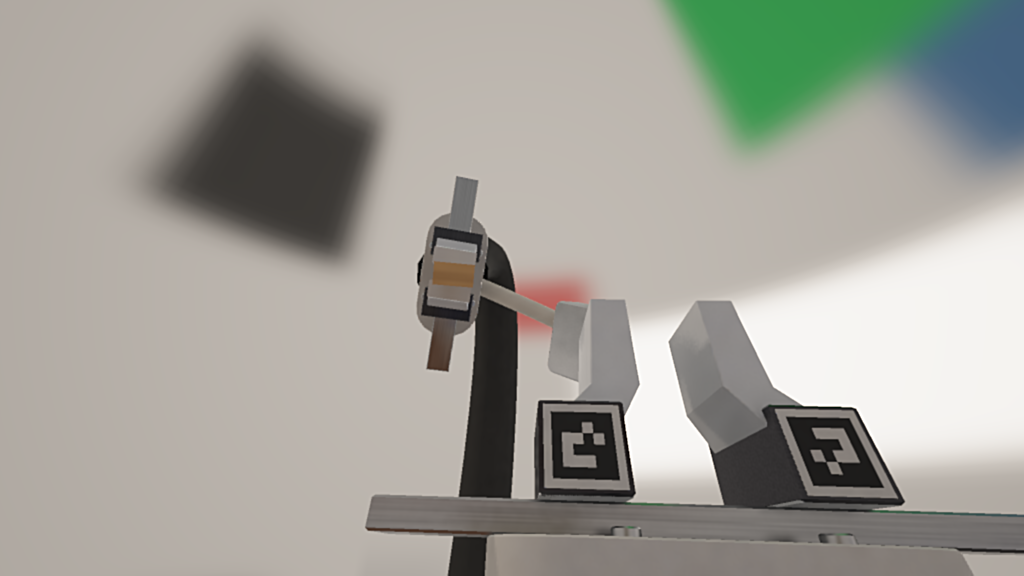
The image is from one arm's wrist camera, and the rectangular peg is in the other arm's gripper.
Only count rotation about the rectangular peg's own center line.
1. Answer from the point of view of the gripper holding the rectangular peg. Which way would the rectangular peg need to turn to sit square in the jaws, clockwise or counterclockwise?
Counterclockwise
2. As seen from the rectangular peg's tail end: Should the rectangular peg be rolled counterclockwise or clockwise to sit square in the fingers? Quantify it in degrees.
Counterclockwise, 4°
